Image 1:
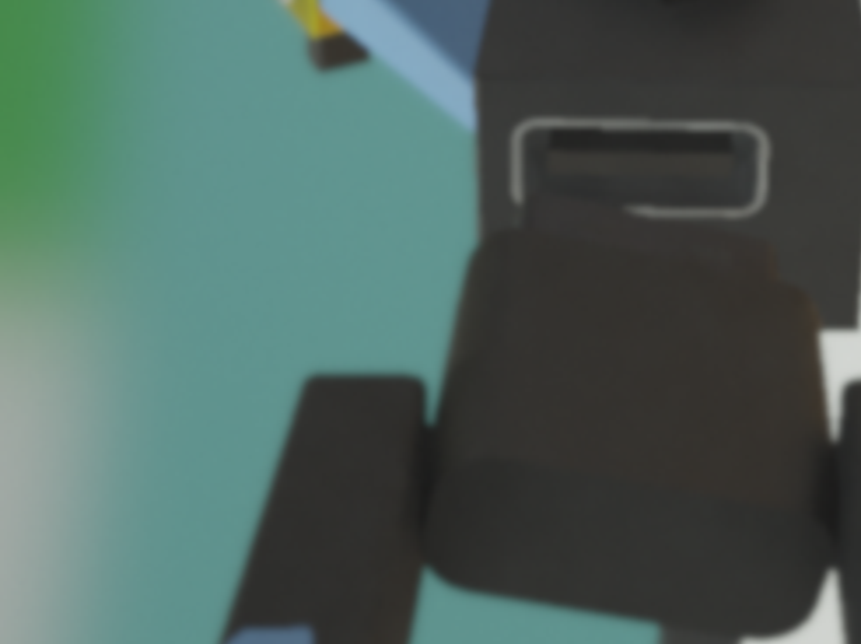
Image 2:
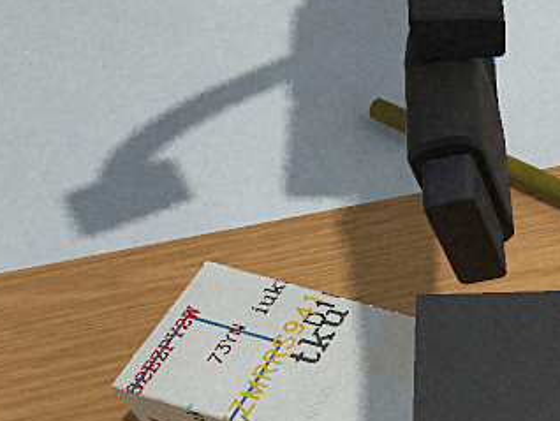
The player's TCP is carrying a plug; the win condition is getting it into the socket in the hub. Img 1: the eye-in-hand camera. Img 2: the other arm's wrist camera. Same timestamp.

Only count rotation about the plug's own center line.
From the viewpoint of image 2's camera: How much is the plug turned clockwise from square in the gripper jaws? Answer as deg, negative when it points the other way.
-12.7
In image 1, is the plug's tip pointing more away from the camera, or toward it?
away
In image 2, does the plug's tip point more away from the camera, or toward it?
toward
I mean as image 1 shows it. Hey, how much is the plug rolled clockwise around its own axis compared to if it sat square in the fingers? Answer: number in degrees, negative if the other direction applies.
12.7
